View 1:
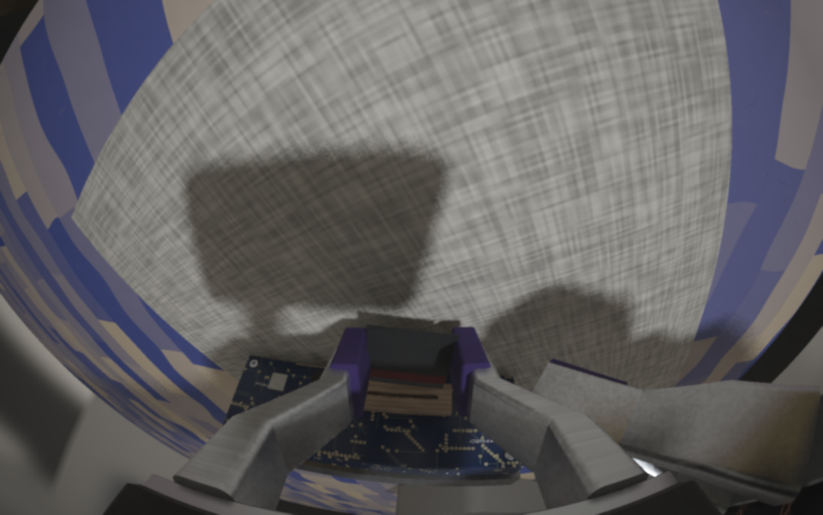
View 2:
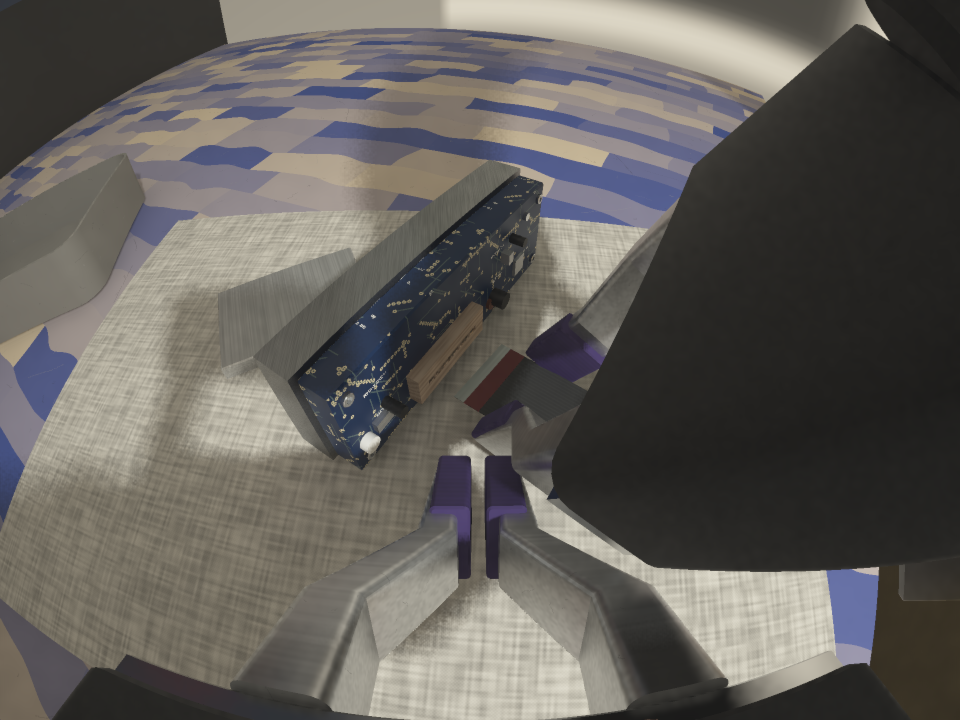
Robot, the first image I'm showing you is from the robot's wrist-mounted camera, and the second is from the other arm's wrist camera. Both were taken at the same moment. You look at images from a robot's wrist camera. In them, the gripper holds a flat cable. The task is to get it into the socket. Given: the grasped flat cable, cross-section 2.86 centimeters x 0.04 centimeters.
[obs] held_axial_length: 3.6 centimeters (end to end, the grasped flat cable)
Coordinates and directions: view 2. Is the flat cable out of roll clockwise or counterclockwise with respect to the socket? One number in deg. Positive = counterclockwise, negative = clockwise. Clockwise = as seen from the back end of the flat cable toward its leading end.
-1.0
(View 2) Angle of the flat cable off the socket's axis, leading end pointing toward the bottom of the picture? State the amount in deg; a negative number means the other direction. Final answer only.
-3.5
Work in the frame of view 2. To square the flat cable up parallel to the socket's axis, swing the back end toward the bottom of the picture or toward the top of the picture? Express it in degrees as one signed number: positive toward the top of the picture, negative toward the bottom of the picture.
3.5
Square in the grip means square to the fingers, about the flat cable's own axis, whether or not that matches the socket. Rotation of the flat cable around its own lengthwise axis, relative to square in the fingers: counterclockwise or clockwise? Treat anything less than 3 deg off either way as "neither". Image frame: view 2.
Clockwise
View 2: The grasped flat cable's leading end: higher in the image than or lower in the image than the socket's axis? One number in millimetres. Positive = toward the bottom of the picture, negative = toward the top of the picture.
1.0
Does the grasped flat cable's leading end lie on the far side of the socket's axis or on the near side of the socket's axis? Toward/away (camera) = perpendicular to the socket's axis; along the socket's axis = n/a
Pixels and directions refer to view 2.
Near side
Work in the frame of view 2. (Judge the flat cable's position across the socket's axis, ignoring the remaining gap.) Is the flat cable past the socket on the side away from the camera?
No
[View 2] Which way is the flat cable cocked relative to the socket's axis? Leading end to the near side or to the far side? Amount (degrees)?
2.5 deg to the far side
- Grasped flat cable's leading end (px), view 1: (406, 384)
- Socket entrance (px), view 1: (402, 395)
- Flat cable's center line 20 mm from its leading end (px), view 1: (409, 358)
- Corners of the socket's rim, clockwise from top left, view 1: (367, 390), (438, 395), (438, 398), (367, 394)
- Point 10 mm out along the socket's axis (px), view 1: (401, 384)
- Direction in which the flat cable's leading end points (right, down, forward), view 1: [-0.07, 0.76, 0.65]
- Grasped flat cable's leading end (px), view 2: (478, 369)
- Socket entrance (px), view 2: (453, 353)
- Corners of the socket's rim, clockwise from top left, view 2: (475, 325), (475, 328), (429, 383), (429, 381)
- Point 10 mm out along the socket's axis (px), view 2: (477, 365)
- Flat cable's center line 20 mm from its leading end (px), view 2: (527, 397)
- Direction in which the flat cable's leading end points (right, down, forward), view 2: [-0.82, -0.46, 0.35]
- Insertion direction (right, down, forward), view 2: [-0.86, -0.41, 0.31]
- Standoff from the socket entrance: 11.8 mm
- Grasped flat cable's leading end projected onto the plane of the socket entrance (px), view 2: (450, 355)
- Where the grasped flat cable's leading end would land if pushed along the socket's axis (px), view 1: (406, 397)
